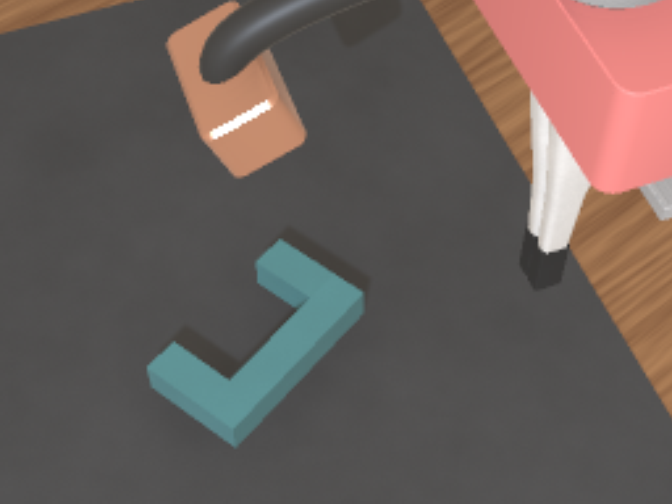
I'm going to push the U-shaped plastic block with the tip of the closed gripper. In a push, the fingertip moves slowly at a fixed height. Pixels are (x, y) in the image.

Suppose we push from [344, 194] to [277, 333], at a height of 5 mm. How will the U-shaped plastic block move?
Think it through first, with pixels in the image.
In the image, it goes mostly down.
The center of mass is at [268, 346].
The push's line passes through the center of mass.
Pushing down, through the center of mass, slides it with almost no turn.
Answer: It slides along with almost no turn.
